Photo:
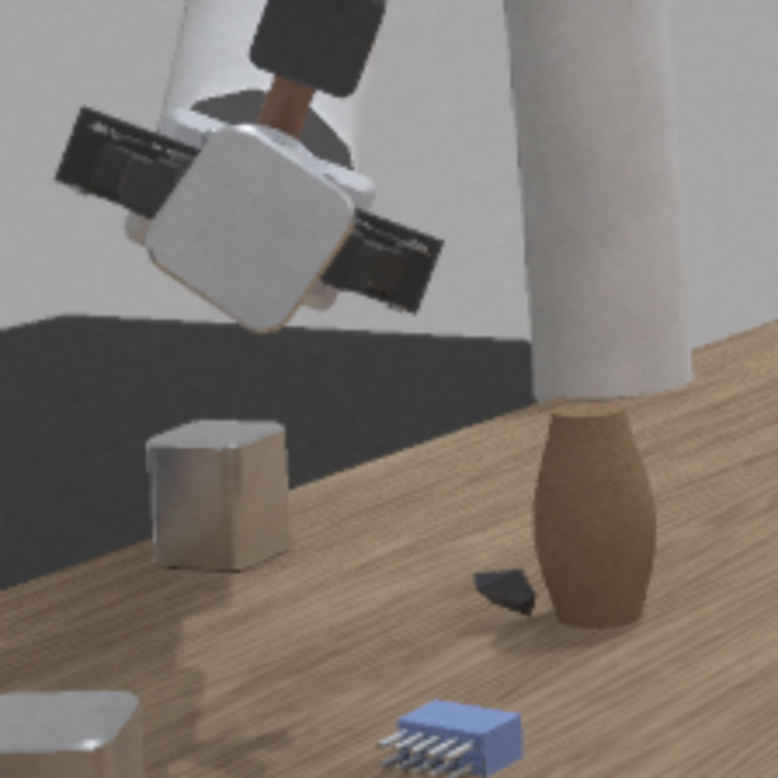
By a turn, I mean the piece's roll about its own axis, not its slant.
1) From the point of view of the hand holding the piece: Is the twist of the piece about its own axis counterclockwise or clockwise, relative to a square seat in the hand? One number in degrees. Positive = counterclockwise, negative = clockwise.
14
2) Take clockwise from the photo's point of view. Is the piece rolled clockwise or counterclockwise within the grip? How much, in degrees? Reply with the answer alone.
14 degrees clockwise
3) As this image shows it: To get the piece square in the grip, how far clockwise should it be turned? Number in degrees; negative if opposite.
-14
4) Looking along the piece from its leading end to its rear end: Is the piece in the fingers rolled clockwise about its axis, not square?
yes
